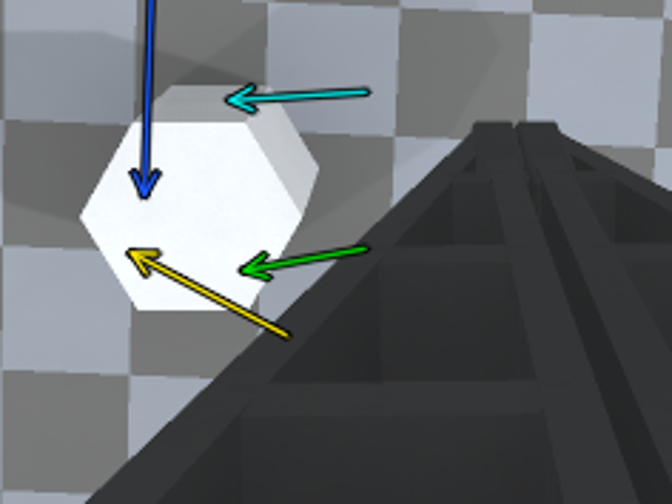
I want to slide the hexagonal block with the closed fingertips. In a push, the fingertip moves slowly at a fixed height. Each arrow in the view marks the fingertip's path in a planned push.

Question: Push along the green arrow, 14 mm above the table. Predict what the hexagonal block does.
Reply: It slides, and turns clockwise by about 30° (seen from above).
